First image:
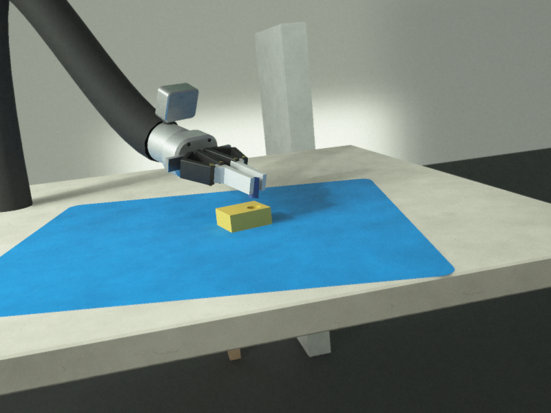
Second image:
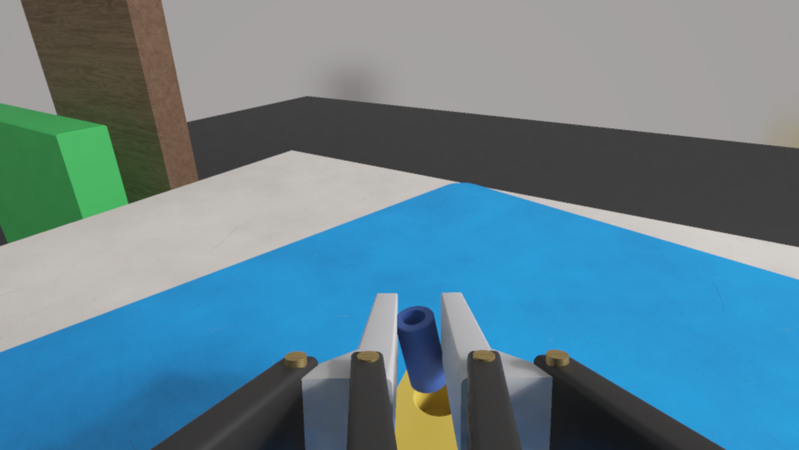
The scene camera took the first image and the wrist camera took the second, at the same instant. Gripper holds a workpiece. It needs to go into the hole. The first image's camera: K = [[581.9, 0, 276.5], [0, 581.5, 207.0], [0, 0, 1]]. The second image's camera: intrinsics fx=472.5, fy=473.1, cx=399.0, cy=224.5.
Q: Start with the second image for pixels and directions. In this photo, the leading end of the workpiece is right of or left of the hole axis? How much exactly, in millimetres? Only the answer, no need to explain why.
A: left, 3.1 mm
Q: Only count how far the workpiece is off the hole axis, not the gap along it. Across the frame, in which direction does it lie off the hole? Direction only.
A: left
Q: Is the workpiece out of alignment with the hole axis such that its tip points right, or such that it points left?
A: right
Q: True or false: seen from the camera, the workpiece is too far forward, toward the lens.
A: True
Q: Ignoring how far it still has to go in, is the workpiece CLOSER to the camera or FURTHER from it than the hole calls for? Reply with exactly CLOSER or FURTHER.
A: CLOSER
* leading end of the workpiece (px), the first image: (253, 197)
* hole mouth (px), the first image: (253, 207)
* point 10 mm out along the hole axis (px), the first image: (253, 198)
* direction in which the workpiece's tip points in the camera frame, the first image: [-0.03, 1.00, 0.09]
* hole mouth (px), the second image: (437, 397)
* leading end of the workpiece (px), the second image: (428, 378)
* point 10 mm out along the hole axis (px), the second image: (438, 373)
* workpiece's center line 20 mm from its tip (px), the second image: (416, 329)
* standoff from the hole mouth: 10.2 mm
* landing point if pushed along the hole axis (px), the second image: (428, 402)
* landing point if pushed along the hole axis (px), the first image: (254, 206)
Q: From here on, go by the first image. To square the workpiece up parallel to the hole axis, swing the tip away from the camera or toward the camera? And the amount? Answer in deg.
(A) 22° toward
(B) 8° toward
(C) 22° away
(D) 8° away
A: D
